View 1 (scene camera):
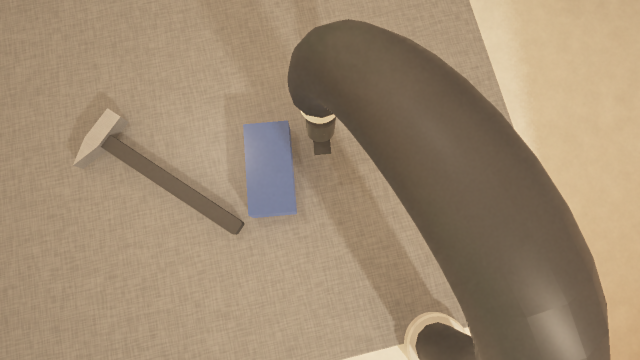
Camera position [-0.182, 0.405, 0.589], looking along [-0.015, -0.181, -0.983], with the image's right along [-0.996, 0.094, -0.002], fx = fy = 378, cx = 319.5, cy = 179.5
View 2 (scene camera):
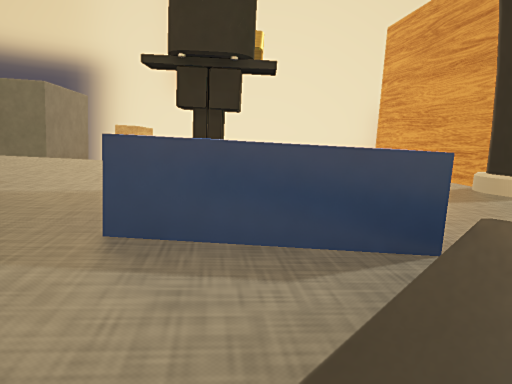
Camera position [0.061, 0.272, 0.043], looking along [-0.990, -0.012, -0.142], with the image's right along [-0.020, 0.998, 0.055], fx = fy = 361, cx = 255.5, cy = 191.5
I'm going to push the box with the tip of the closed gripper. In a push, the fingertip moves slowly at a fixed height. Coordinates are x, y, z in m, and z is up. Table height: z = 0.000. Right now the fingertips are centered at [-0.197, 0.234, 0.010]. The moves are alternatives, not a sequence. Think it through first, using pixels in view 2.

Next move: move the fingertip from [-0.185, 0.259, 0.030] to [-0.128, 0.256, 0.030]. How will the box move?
Center of mass: [272, 185]
Path: [242, 158] to [231, 164]
Looking along the push, its line passes 0.022 m right of the center of mass.
Pushing on the right turns it counterclockwise.
Answer: It slides, and turns counterclockwise by about 15° (seen from above).

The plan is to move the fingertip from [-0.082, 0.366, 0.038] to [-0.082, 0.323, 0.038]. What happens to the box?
Center of mass: [272, 185]
Path: [502, 166] to [390, 159]
Looking along the push, its line passes 0.034 m left of the center of mass.
Pushing on the left turns it clockwise.
Answer: It slides, and turns clockwise by about 10° (seen from above).

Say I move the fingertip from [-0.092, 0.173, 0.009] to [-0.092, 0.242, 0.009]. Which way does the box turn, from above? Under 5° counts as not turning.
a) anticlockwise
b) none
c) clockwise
Center of mass: [272, 185]
Path: [31, 206] to [188, 215]
Looking along the push, its line passes 0.025 m right of the center of mass.
Pushing on the right turns it counterclockwise.
Answer: a

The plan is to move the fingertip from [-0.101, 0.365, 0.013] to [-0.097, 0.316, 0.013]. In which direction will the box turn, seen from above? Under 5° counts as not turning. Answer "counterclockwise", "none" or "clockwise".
Center of mass: [272, 185]
Path: [463, 217] to [358, 212]
Looking along the push, its line passes 0.023 m left of the center of mass.
Pushing on the left turns it clockwise.
Answer: clockwise

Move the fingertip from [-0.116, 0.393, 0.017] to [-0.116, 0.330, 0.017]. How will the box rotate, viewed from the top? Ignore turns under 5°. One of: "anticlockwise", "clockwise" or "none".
Center of mass: [272, 185]
Path: [504, 206] to [376, 199]
The line of the push goes through the center of mass.
That leaves almost no lever to turn it.
Answer: none

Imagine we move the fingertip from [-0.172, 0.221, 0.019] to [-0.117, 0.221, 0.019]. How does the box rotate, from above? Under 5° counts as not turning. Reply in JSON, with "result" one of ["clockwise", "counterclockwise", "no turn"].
Center of mass: [272, 185]
Path: [182, 172] to [157, 182]
Looking along the push, its line passes 0.057 m right of the center of mass.
Pushing on the right turns it counterclockwise.
Answer: {"result": "counterclockwise"}
